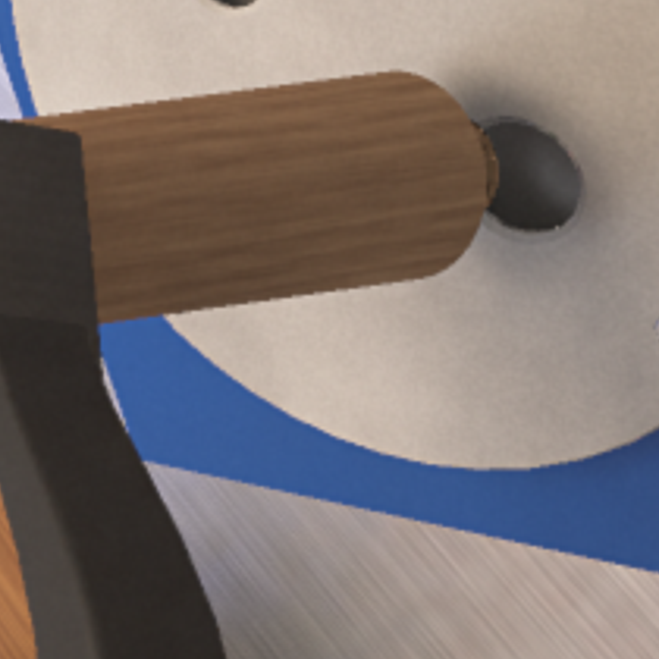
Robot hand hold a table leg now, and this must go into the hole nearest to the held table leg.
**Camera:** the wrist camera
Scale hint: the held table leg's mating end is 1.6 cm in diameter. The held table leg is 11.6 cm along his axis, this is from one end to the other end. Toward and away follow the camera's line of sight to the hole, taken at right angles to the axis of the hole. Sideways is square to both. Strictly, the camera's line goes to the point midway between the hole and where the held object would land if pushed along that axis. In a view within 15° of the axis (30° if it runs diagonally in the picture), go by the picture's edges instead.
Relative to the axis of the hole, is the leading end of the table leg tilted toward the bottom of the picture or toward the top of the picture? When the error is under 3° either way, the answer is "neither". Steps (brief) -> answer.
Leading end at (453, 168)
50 mm back along its center line: (168, 206)
If it were straight, that would be at (224, 324)
The difference has a component of 128.2 px toward the top of the picture
At about 8.53 px/mm, that's 128.2 / 8.53 = 15.0 mm
Its tail end leans asin(15.0 / 50) = 17° that way, so its leading end points toward the bottom of the picture
So: down
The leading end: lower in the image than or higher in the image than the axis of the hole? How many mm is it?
6.4 mm higher
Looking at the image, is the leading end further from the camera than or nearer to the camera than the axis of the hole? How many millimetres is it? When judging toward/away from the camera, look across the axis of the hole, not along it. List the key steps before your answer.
Leading end at (453, 168), hole at (516, 181)
Gap along the axis ≈ 8.3 mm
Pushed straight in, it lands at (484, 146)
Its miss has a component of 2.4 px further from the camera
Scale that way ≈ 5.97 px/mm
Offset = 2.4 / 5.97 = 0.4 mm
So: 0.4 mm further
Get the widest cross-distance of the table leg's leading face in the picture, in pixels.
104
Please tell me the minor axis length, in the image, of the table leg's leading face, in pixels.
85
